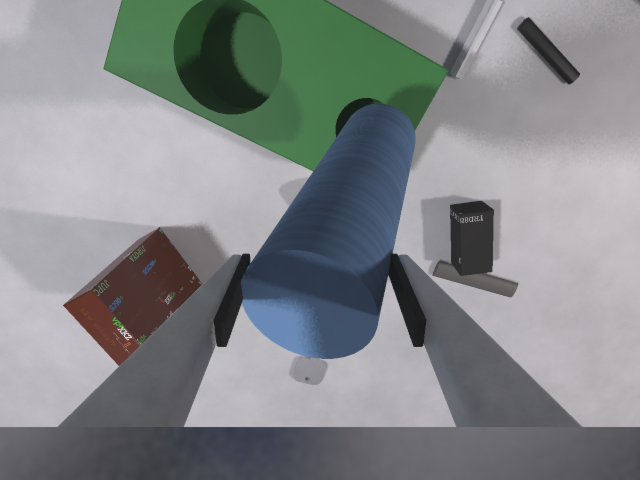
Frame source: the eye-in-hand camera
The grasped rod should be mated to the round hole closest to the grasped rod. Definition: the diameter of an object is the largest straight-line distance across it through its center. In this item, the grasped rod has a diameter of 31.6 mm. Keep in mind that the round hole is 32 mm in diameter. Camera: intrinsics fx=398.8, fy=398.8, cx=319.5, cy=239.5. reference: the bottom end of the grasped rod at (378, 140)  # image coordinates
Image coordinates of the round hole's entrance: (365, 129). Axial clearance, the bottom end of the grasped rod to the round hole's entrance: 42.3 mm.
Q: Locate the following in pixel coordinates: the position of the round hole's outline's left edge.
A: (335, 129)
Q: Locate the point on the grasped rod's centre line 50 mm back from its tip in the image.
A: (356, 191)
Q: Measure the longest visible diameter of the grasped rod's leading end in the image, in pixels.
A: 73 px
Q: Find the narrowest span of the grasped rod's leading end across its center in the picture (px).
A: 70 px
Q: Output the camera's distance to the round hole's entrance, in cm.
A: 22.2 cm
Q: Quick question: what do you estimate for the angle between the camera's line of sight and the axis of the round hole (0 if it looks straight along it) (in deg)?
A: 8.9°
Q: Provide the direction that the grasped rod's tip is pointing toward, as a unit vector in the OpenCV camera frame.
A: [0.26, -0.54, 0.80]
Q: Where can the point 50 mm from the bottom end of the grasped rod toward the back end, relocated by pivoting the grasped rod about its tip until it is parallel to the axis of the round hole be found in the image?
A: (399, 162)
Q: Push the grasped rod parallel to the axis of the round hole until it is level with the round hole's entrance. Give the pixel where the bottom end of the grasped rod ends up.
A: (367, 129)
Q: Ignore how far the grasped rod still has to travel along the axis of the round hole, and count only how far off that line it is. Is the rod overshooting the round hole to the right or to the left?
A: right
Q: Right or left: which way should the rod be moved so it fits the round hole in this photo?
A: left
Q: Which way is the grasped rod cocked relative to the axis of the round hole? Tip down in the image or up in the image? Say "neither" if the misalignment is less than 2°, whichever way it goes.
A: Up
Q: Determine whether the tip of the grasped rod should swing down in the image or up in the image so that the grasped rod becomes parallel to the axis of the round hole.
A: Down
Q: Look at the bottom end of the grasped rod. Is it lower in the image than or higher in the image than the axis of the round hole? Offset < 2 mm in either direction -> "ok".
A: ok
